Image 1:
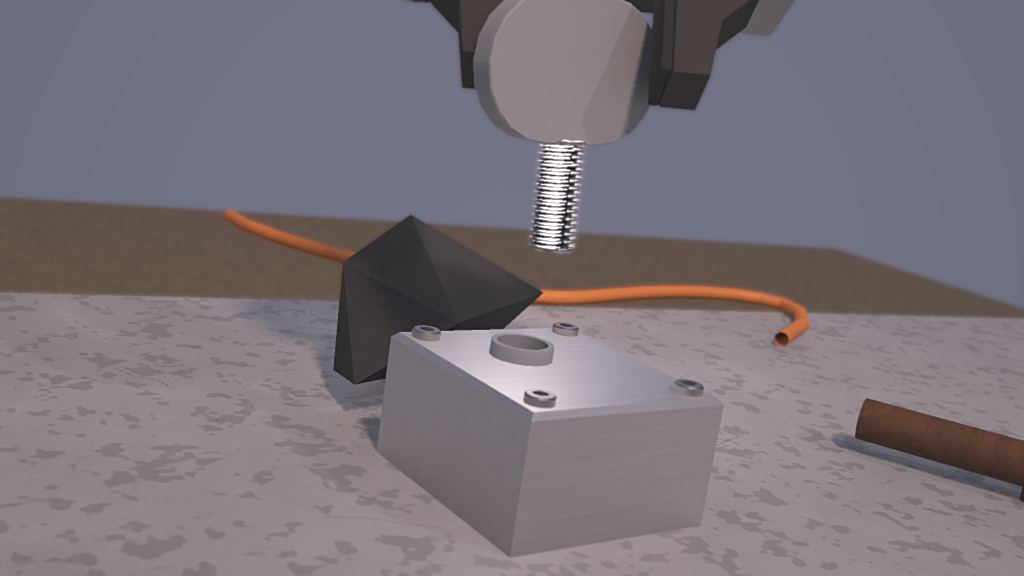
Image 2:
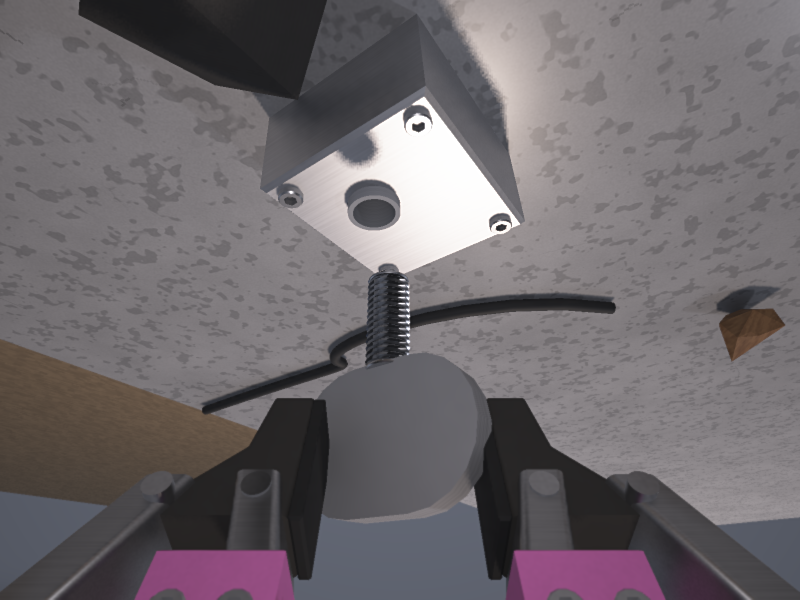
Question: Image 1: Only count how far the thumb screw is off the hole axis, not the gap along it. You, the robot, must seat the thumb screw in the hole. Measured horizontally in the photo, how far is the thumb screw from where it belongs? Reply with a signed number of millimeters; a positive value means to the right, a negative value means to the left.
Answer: +3.0 mm
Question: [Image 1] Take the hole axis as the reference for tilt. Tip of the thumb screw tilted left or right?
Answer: Right
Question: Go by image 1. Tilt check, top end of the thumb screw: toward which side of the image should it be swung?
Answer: Right
